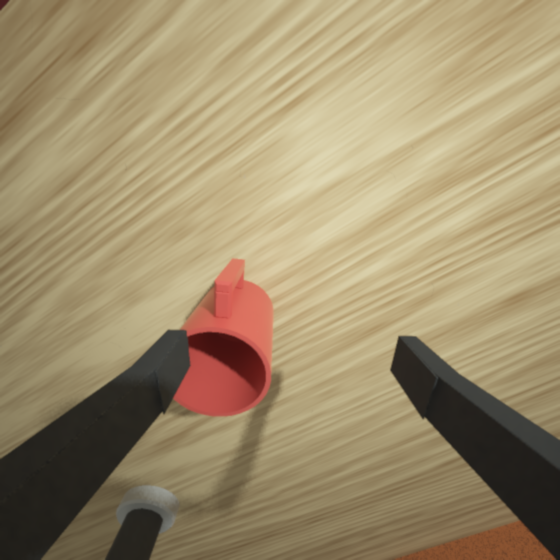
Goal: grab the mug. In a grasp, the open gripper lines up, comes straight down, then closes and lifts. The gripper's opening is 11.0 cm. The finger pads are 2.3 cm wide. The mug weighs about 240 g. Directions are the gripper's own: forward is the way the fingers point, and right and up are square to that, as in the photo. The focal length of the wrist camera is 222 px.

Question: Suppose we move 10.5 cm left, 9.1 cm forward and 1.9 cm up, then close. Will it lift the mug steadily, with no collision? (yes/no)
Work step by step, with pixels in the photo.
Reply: Open fingertips: (106, 263) and (231, 267)
Their height above the table: 3.4 cm
Way in: a finger hits the mug at (217, 290).
Answer: no
